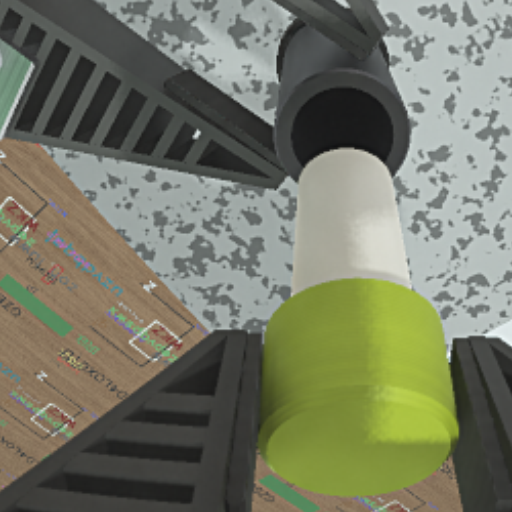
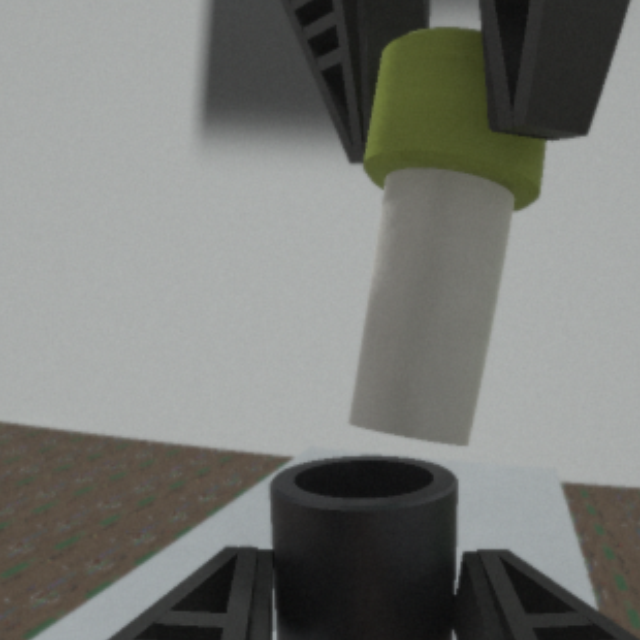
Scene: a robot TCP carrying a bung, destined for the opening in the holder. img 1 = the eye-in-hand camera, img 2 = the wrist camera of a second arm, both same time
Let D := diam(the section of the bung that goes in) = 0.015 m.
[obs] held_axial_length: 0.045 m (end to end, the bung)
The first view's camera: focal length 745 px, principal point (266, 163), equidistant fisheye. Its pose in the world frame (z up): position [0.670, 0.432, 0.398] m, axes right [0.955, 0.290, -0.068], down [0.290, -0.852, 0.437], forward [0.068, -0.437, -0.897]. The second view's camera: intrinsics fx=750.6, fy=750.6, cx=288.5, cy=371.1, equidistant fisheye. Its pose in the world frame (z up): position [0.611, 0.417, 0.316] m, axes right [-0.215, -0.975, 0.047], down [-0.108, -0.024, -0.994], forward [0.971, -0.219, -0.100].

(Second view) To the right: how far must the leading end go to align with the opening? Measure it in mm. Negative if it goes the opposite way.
-5.0
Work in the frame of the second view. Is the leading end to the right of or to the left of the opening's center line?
Right
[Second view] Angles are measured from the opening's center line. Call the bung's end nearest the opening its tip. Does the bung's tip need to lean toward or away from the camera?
It needs to lean away from the camera.
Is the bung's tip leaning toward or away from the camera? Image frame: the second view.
It's leaning toward the camera.
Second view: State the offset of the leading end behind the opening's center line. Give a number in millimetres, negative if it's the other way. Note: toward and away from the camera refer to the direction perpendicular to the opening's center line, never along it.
4.3
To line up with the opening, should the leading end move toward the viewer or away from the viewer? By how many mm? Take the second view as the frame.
Toward, 4.3 mm
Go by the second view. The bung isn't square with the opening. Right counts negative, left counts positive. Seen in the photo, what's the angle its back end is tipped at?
-12°
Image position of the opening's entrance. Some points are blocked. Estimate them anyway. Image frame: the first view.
(342, 136)
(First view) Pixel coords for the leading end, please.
(345, 187)
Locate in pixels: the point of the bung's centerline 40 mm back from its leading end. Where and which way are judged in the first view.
(357, 414)
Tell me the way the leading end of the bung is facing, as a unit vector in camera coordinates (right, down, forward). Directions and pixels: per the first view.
[0.05, -0.58, 0.81]
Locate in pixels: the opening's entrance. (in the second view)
(363, 477)
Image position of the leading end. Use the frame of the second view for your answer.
(408, 434)
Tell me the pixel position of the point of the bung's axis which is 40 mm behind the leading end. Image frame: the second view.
(462, 101)
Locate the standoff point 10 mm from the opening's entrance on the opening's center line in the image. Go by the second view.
(362, 386)
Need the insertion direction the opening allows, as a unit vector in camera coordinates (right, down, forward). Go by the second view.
[0.04, 0.99, 0.13]
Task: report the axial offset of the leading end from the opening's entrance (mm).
3.8 mm
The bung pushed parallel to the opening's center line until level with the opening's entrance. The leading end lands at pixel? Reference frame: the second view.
(408, 466)
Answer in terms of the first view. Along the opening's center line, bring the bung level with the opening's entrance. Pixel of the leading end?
(344, 177)
